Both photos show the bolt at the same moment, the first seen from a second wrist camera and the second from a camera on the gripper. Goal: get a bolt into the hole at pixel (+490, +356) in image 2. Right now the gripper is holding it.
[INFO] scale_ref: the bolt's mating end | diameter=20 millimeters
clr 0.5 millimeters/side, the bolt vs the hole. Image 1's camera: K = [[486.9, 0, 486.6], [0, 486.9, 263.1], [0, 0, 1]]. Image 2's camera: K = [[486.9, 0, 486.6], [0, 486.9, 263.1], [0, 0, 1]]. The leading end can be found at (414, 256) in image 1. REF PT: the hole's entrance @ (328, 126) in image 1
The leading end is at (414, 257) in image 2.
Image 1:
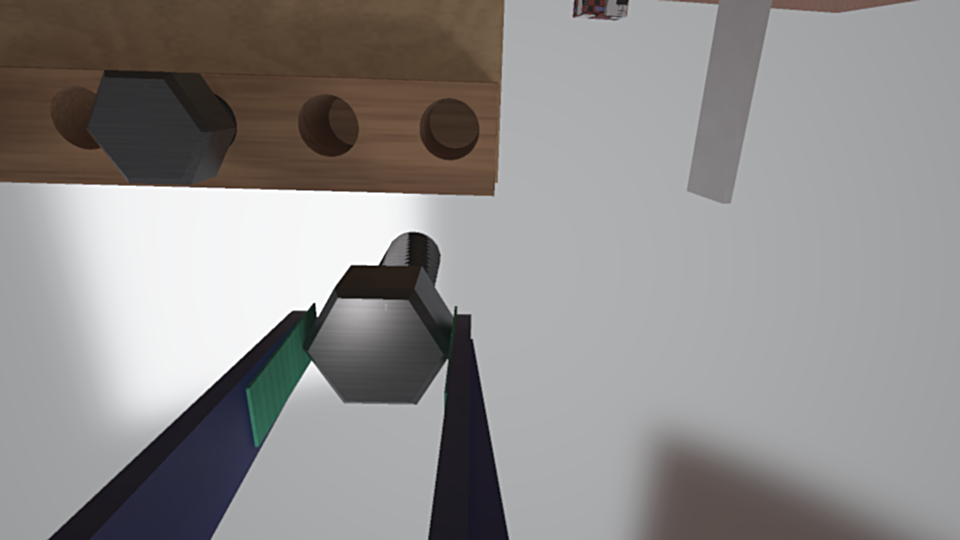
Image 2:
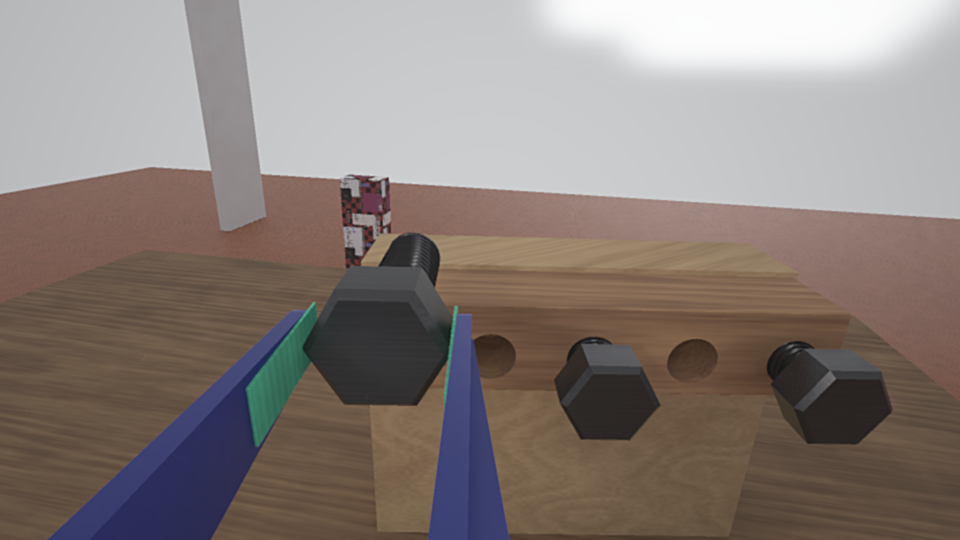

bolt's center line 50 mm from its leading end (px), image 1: (390, 316)
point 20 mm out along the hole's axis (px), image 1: (309, 131)
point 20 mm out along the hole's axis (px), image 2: (491, 384)
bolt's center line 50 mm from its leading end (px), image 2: (390, 318)
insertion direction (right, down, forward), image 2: [-0.01, -0.34, 0.94]
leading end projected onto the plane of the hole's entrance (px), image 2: (416, 251)
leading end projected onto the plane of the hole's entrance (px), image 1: (416, 250)
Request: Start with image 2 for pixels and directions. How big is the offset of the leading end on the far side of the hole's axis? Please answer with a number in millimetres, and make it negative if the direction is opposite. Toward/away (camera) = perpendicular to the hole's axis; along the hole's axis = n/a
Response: -41.4
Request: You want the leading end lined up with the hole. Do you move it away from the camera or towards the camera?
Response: away
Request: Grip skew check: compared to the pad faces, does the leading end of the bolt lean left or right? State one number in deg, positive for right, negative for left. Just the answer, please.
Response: 0.0
